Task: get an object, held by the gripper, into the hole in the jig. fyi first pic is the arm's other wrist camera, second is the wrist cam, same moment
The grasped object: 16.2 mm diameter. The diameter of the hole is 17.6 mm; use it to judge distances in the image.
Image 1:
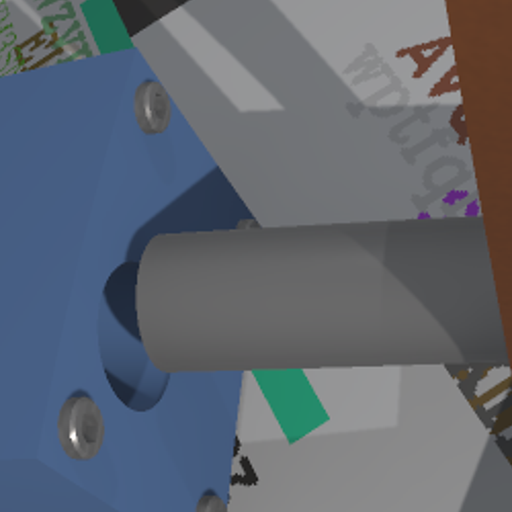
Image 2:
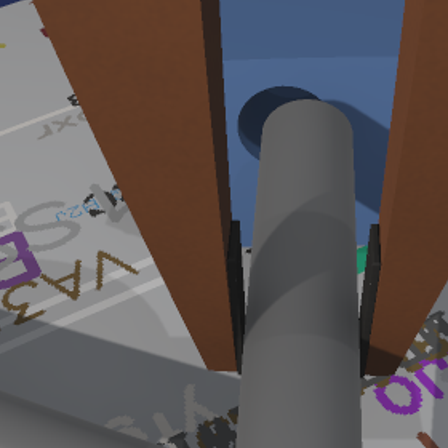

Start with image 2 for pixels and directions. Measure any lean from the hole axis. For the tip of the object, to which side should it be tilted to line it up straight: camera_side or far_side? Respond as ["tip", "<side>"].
["tip", "far_side"]
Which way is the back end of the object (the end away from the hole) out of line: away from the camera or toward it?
Away from the camera
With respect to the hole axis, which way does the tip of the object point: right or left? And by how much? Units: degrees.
left, 1.0°
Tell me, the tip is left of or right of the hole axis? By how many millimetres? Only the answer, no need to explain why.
right, 4 mm
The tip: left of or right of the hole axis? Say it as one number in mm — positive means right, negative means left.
4
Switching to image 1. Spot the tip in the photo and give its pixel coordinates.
(165,303)
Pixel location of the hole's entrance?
(137,336)
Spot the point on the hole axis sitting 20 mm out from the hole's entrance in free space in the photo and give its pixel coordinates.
(291,323)
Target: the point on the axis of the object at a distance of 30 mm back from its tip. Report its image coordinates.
(412,292)
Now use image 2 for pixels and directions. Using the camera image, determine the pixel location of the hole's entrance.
(285,128)
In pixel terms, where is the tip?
(307,136)
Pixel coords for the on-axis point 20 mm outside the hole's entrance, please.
(279,191)
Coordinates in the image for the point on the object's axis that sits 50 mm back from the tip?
(301,361)
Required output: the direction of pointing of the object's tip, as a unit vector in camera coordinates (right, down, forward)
[0.01, -0.79, 0.61]
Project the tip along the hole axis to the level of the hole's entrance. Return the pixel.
(307,127)
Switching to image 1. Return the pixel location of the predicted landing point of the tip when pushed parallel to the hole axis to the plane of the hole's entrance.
(143,305)
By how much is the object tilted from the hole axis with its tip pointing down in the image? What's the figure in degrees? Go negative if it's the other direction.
-2.6
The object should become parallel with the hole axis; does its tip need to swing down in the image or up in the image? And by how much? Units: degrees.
down, 2.6°
